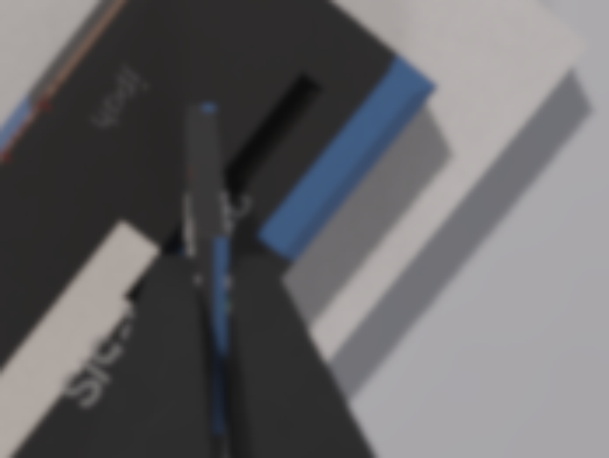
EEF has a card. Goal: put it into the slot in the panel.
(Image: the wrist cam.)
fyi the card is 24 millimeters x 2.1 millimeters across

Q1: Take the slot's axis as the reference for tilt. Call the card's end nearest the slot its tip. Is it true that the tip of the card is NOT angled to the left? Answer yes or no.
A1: yes
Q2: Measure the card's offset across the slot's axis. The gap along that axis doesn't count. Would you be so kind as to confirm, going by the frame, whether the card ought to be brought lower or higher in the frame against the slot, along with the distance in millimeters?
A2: Higher, 3 mm
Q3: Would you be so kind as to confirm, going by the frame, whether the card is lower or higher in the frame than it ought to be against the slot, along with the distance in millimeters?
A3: Lower, 3 mm
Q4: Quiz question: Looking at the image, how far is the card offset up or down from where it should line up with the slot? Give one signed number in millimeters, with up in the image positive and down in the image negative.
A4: -3 mm
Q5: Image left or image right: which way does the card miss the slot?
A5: Image left
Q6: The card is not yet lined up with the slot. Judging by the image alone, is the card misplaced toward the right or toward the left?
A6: Toward the left
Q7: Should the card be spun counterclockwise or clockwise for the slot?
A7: Clockwise
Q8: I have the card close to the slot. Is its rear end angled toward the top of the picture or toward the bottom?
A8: Bottom
